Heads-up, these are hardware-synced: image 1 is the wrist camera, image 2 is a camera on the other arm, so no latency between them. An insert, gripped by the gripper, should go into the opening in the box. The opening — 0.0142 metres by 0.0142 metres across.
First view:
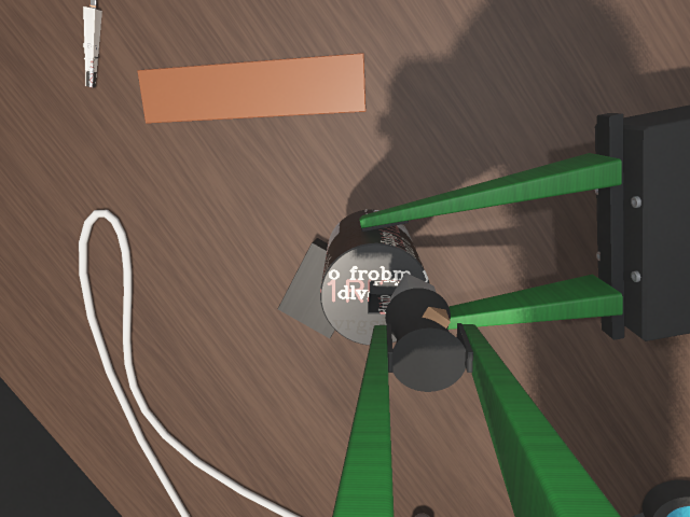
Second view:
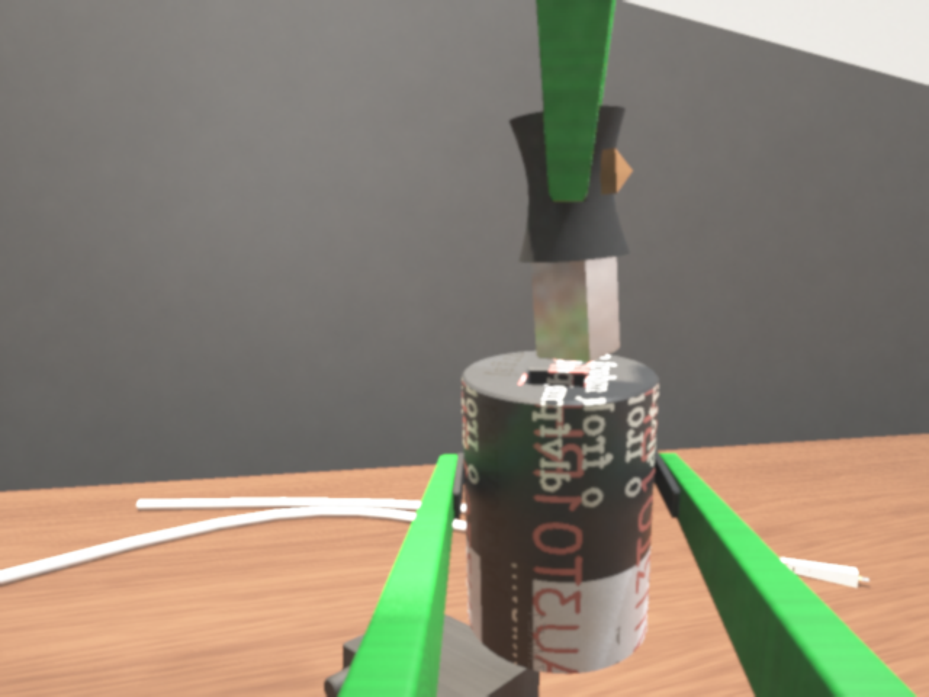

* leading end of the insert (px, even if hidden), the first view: (411, 291)
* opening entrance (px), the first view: (385, 297)
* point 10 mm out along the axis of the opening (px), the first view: (387, 307)
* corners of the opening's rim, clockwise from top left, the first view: (369, 281), (403, 281), (402, 313), (368, 312)
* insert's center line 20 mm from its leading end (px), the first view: (417, 315)
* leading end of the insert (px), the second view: (578, 354)
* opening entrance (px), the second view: (555, 376)
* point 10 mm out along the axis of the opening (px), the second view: (555, 335)
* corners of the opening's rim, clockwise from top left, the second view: (529, 368), (587, 370), (584, 386), (520, 384)
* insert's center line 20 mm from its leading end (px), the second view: (573, 261)
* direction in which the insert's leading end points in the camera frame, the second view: [0.08, 0.97, 0.21]
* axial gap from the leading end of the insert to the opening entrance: 8 mm
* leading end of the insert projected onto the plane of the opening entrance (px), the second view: (577, 389)
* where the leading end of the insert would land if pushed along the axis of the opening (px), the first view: (409, 284)

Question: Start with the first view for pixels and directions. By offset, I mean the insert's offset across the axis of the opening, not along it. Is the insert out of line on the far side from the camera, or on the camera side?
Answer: On the camera side, 3 mm.

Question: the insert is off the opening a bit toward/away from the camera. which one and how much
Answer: toward, 3 mm

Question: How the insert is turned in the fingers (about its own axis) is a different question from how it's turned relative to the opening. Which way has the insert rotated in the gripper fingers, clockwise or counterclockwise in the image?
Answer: Clockwise

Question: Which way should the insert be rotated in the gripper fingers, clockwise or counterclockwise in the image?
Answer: Counterclockwise

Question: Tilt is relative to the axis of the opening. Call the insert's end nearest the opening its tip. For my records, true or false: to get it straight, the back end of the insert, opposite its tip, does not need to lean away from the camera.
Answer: True

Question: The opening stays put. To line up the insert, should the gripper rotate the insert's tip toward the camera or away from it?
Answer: Rotate the tip 4° away from the camera.

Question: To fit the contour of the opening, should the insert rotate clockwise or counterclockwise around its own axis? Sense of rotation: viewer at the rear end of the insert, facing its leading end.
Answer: counterclockwise

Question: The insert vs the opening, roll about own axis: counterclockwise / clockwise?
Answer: clockwise

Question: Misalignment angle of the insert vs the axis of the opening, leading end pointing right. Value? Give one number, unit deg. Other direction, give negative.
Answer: +1

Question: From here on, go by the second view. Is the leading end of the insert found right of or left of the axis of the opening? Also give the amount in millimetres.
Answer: 5 mm right

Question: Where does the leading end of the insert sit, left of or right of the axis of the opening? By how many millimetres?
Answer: 5 mm right
